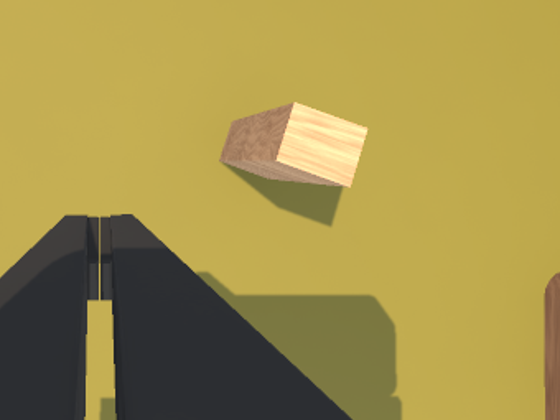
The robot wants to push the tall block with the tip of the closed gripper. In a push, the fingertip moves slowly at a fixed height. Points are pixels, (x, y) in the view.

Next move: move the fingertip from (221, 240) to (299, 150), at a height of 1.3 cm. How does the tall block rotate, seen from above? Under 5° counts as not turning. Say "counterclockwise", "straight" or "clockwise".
counterclockwise
